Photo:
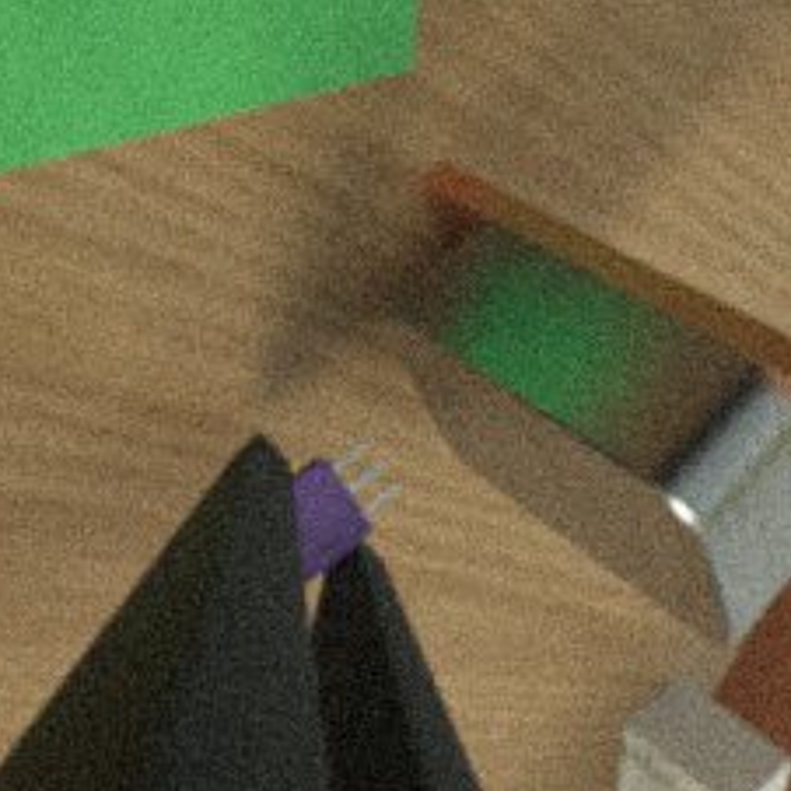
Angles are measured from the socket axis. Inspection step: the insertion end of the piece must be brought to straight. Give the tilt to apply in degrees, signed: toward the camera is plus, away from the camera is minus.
9°

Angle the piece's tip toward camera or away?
toward

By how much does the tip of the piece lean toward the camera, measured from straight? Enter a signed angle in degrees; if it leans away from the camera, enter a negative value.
-9°

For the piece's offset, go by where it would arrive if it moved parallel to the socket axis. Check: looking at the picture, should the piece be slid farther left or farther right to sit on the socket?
Farther right

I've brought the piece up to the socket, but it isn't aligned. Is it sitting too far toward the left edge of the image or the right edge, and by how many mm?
The left edge, 1.0 mm

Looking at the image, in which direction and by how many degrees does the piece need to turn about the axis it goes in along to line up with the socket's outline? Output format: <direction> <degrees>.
clockwise 40

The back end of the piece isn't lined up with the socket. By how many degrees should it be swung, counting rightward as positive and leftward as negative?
+7°
